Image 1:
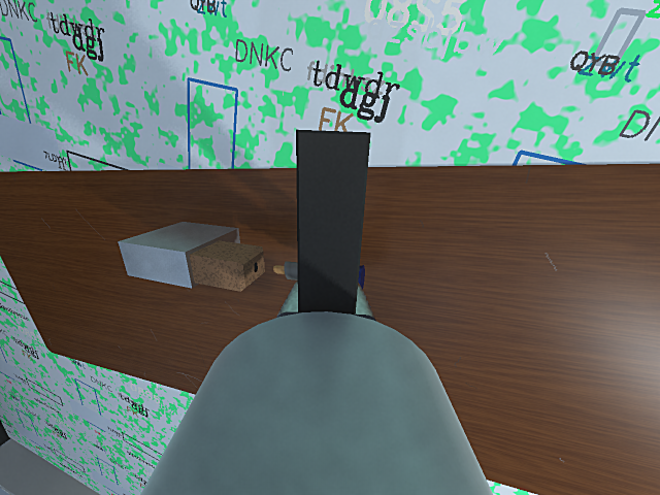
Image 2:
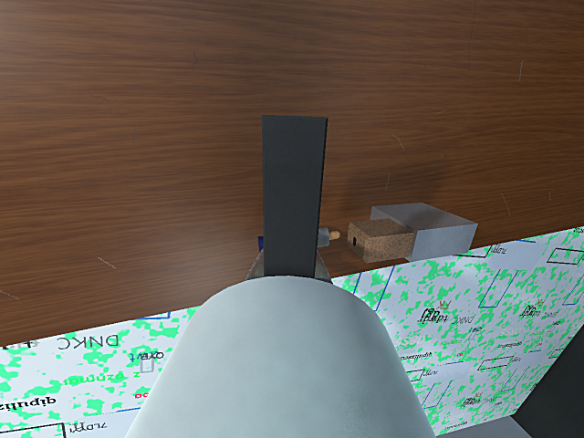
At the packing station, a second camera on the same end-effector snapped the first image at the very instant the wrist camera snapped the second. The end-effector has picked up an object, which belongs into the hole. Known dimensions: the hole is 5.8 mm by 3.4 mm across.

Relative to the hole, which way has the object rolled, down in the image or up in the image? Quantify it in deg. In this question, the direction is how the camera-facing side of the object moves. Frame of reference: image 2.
Can't tell exactly from this view: probably between 23° up and 6° down. I'd look again from closer, or from another side.

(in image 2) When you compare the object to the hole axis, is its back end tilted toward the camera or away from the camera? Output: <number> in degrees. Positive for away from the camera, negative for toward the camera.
2

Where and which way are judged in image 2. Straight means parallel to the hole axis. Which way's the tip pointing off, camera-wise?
Toward the camera.

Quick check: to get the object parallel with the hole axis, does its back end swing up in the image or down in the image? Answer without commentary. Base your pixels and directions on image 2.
Up

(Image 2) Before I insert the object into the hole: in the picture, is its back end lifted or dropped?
Dropped

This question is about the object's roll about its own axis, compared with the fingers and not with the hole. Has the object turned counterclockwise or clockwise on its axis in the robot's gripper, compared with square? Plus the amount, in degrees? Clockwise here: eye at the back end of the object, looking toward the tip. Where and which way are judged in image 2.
Unclear from this view: somewhere between 7° counterclockwise and 36° counterclockwise. A closer look or another angle would help.

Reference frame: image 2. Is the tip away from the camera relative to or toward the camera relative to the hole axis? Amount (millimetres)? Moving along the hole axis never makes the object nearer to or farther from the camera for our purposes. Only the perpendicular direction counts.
4.2 mm away

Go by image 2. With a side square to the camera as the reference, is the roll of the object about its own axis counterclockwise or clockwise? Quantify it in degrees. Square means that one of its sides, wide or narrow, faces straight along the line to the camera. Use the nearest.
Hard to tell from this view: probably between 23° clockwise and 33° counterclockwise. I'd look again from closer, or from another side.

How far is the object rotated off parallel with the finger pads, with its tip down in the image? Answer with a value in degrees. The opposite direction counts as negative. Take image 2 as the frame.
-4
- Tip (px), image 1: (274, 269)
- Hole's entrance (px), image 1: (255, 267)
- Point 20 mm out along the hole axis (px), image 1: (289, 272)
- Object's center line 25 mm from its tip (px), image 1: (315, 273)
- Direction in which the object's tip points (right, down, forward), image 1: [-0.96, -0.07, 0.29]
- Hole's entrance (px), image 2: (354, 241)
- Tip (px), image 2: (339, 234)
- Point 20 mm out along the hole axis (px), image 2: (324, 245)
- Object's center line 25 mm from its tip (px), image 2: (301, 240)
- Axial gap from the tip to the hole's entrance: 7.6 mm
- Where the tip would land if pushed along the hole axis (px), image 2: (349, 233)
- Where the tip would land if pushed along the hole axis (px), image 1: (262, 267)
